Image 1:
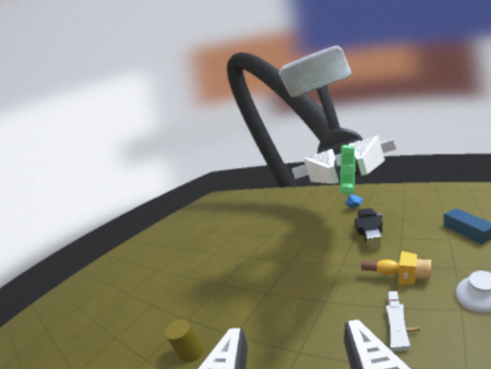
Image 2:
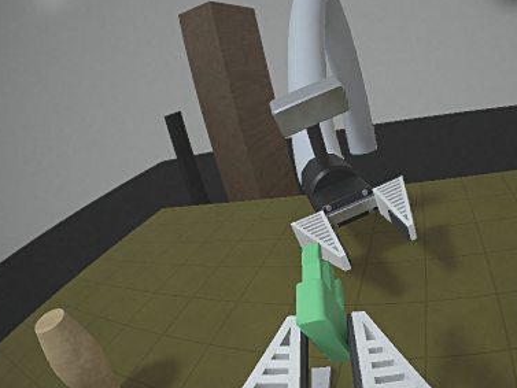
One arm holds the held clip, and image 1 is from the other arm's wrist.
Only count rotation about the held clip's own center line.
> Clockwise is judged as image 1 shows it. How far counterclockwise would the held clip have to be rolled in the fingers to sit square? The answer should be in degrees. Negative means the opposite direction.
18
